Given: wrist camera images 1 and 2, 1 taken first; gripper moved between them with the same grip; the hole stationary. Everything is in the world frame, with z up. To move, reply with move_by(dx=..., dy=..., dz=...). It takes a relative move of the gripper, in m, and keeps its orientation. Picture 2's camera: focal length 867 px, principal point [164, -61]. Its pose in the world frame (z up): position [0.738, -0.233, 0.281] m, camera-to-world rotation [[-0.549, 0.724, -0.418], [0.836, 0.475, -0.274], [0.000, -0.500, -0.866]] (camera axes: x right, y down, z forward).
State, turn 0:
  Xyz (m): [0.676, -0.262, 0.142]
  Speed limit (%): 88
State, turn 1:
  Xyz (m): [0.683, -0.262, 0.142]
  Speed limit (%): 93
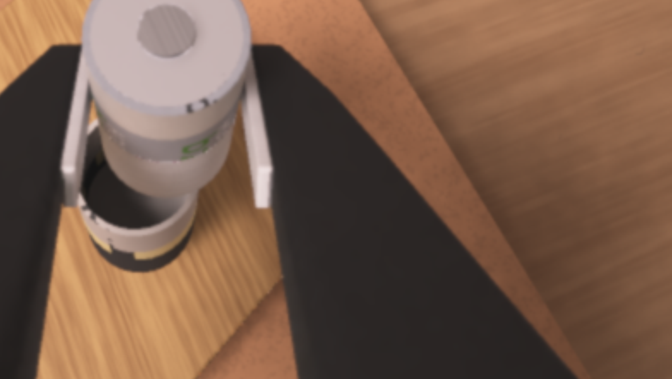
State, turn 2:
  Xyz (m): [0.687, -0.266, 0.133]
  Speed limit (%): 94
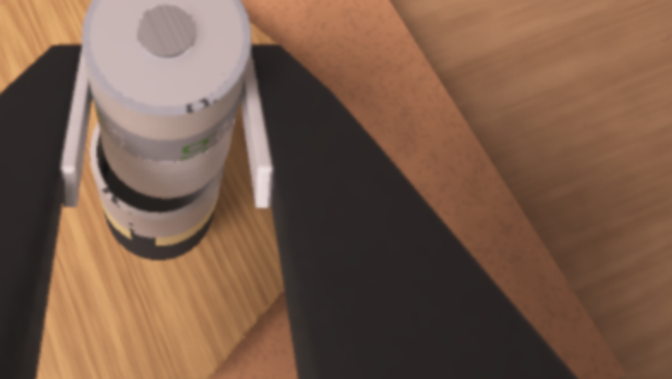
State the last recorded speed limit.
94%
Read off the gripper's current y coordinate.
-0.266 m
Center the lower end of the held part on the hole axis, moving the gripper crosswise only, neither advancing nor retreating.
move_by(dx=0.000, dy=-0.002, dz=0.000)
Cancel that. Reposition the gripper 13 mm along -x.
move_by(dx=-0.013, dy=0.000, dz=0.000)
